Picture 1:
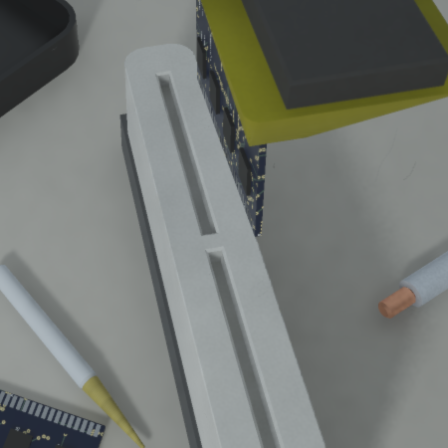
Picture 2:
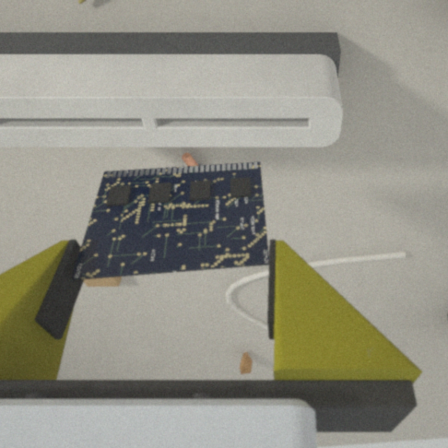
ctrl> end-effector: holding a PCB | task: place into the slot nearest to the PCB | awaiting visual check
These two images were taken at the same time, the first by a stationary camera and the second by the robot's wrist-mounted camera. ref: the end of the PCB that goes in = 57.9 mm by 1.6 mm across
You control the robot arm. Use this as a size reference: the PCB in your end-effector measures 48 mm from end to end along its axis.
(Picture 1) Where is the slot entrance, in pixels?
(184, 146)
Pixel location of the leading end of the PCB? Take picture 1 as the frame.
(226, 150)
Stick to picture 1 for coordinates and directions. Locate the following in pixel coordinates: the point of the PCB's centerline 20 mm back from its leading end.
(227, 93)
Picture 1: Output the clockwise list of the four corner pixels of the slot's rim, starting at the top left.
(157, 74), (169, 72), (216, 231), (203, 233)
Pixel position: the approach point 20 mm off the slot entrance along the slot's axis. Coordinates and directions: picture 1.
(186, 100)
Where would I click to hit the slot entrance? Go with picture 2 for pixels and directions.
(232, 123)
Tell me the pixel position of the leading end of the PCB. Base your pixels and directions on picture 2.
(183, 167)
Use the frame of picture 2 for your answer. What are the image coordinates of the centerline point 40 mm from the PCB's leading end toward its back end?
(174, 250)
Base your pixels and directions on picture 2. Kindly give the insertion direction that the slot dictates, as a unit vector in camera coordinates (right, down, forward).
[0.00, -0.79, 0.62]
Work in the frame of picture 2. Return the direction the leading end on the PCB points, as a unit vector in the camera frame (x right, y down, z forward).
[-0.10, -0.77, 0.63]
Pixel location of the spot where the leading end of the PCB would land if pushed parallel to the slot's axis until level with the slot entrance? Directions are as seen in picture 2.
(190, 137)
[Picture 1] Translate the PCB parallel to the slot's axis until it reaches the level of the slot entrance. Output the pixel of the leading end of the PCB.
(222, 191)
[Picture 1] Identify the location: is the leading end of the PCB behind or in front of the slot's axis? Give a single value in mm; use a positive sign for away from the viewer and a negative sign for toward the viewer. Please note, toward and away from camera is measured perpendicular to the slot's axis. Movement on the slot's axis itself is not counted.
-15
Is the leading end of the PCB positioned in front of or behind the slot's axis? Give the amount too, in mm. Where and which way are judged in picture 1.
in front, 15 mm
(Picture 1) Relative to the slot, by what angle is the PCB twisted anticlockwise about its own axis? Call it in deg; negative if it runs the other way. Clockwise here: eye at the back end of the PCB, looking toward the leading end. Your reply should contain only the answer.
0
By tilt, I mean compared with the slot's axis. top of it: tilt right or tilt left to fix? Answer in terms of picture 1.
right
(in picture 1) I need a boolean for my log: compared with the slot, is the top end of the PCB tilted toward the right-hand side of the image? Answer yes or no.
no
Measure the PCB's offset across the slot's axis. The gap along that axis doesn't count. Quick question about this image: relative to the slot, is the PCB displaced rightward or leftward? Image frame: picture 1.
It's displaced rightward.
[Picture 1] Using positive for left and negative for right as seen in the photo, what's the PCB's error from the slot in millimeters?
-11 mm
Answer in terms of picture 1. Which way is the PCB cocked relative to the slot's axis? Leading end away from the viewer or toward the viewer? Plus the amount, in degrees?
toward, 5 deg
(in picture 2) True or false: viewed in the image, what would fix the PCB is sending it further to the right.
True
